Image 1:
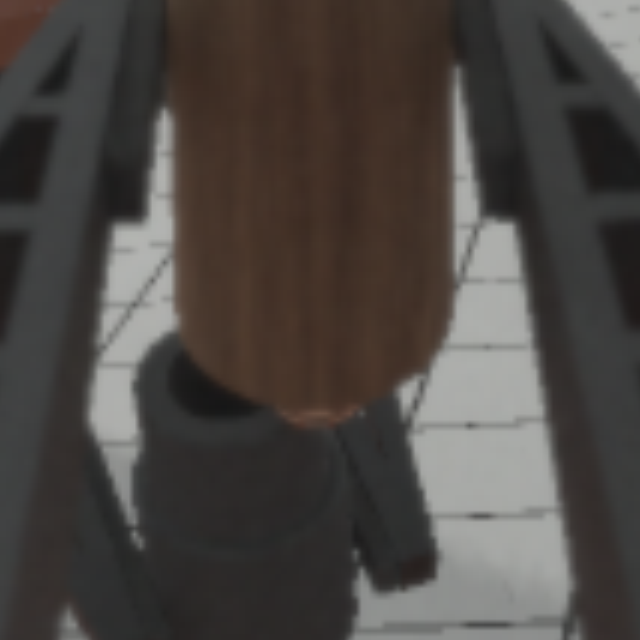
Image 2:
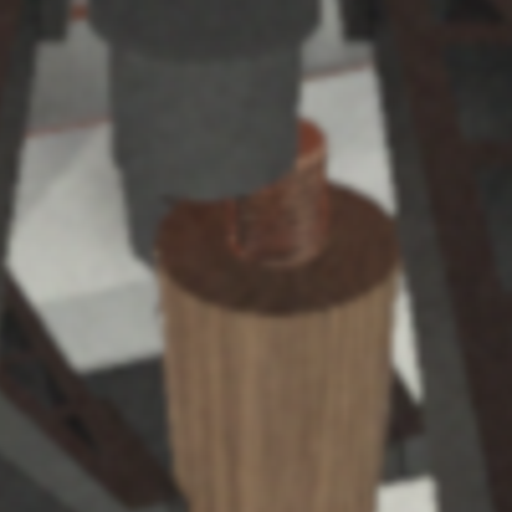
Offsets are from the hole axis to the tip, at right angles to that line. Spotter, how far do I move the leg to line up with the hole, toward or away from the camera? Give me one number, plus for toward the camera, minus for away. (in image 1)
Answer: -2.9 mm
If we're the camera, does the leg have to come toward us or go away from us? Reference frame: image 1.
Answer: away from us
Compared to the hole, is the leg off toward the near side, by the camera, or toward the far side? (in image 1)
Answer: Toward the near side, 2.9 mm.
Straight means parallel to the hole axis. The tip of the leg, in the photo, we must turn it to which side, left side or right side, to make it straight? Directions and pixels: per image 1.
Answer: right
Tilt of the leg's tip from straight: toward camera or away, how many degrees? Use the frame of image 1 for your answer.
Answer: Away, 5°
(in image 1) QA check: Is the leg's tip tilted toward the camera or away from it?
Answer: The tip is tilted 5° away from the camera.
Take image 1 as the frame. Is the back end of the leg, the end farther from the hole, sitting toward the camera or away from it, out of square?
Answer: Toward the camera
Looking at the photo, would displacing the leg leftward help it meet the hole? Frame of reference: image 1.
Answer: Yes
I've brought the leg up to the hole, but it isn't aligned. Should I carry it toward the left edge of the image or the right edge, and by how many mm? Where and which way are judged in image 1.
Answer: The left edge, 6.7 mm
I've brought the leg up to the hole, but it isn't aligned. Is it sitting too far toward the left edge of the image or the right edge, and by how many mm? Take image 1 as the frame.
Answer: The right edge, 6.7 mm
